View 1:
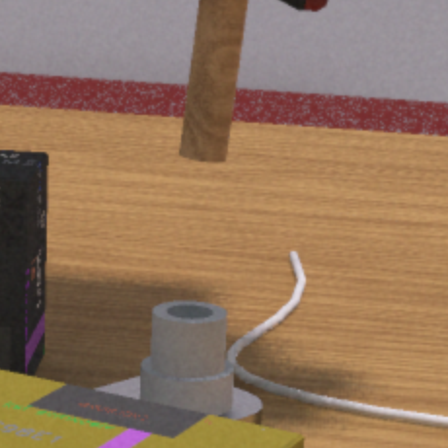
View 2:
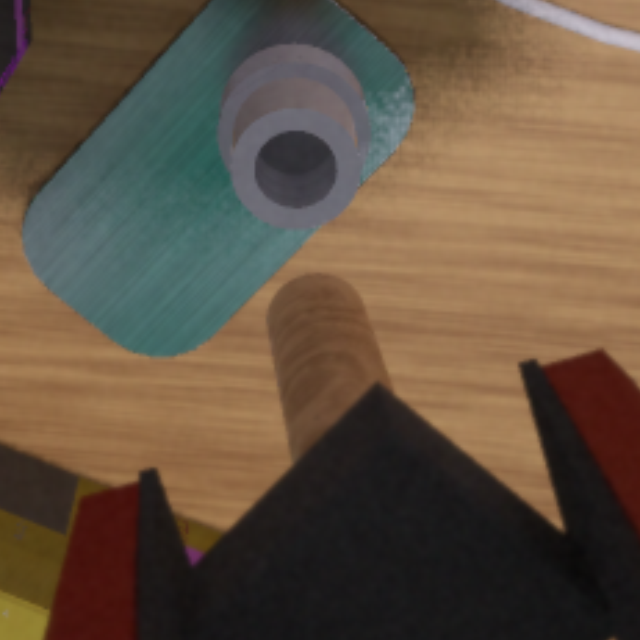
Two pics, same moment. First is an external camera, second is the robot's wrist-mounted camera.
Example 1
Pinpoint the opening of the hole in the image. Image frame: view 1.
(189, 311)

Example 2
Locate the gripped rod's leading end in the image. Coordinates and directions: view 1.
(202, 156)

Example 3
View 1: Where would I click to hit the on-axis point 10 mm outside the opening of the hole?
(191, 265)

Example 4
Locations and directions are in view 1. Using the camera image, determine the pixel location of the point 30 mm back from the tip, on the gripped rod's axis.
(222, 8)

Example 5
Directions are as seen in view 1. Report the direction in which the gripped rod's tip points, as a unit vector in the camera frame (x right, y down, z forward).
[-0.14, 0.96, 0.26]

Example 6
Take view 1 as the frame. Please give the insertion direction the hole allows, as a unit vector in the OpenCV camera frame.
[-0.05, 0.96, 0.27]

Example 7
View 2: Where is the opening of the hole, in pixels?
(295, 169)

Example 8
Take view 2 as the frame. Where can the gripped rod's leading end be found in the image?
(316, 319)

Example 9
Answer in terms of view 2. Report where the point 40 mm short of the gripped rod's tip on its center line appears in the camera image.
(388, 594)

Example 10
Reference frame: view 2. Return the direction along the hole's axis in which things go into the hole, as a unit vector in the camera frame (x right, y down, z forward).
[0.09, -0.27, 0.96]

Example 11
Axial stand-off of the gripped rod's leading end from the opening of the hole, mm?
33 mm

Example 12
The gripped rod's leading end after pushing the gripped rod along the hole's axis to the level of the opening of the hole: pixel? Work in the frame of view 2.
(306, 186)

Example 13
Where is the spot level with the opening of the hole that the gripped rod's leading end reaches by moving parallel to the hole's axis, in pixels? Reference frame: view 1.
(195, 315)

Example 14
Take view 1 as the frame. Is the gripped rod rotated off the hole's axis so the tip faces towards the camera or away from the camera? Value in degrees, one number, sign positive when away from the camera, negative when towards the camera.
-1

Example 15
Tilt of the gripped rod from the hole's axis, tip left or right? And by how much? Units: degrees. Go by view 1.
left, 5°

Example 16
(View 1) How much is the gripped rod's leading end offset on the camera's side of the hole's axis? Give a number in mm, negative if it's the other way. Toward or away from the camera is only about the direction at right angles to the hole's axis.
+2

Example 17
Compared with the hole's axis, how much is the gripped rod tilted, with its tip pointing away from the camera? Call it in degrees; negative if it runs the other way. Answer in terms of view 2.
+1
